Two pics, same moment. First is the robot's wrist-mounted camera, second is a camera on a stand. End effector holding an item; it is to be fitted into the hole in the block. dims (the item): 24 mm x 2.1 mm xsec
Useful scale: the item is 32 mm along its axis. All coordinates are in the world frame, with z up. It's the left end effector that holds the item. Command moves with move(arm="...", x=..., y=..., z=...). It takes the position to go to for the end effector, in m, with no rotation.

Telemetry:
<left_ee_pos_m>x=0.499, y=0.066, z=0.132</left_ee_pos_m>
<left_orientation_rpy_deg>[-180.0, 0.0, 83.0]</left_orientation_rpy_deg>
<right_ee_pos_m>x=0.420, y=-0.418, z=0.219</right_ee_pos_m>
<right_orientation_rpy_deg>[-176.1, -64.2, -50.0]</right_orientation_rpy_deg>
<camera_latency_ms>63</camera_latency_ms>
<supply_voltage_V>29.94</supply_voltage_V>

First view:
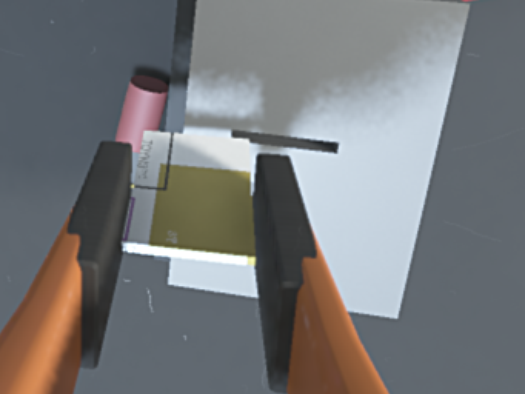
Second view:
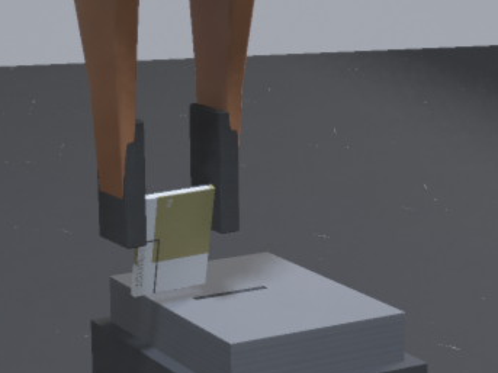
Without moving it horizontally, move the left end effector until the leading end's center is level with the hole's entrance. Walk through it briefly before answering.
Now at x=0.499, y=0.066, z=0.132
Move by x=0.000, y=0.000, z=-0.004
x: 0.499 + 0.000 = 0.499
y: 0.066 + 0.000 = 0.066
z: 0.132 - 0.004 = 0.128
Final answer: move(arm="left", x=0.499, y=0.066, z=0.128)
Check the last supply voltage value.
29.94 V
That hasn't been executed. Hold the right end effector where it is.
move(arm="right", x=0.420, y=-0.418, z=0.219)
